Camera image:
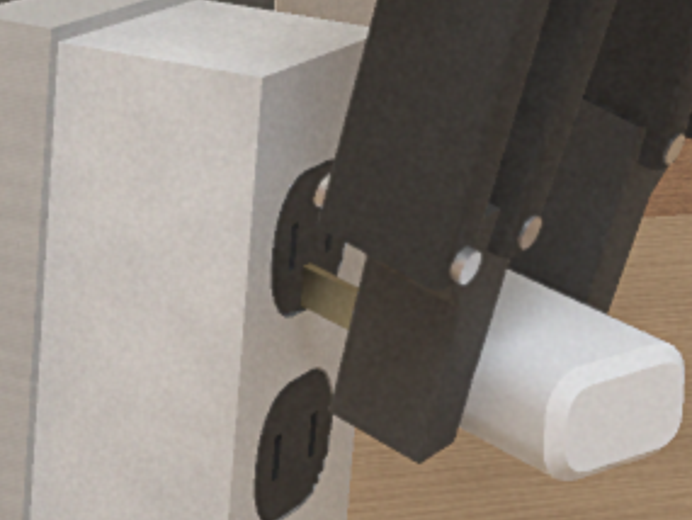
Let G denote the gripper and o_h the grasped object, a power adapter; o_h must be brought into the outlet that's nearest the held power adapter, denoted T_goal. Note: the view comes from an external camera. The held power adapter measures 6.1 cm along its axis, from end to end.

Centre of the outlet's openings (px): [311, 237]
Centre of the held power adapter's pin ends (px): [339, 275]
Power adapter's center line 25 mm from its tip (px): [448, 329]
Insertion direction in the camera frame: [-0.90, -0.17, 0.41]
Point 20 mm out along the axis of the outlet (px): [438, 262]
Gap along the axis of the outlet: 4.7 mm
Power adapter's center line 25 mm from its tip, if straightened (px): [499, 307]
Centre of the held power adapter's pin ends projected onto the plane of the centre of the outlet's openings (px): [310, 269]

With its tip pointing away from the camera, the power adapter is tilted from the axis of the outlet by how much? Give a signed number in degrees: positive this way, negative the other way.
27

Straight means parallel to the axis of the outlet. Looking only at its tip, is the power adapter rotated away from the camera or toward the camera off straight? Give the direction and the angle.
Away from the camera, 27°

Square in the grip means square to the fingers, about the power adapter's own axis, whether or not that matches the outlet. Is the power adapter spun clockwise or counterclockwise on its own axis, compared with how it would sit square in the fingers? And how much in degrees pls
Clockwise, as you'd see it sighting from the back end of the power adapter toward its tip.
0°

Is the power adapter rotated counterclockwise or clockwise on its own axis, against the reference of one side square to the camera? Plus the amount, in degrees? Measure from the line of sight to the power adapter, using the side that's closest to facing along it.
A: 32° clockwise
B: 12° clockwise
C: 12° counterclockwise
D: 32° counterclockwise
D

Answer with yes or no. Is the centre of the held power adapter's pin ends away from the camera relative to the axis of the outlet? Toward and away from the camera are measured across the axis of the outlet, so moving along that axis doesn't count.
Yes

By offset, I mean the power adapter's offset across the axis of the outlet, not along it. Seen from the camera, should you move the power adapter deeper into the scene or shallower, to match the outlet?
Shallower

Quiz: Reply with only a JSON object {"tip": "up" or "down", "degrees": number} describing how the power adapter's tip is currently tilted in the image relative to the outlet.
{"tip": "up", "degrees": 10}

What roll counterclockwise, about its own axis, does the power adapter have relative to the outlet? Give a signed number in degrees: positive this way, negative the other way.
7
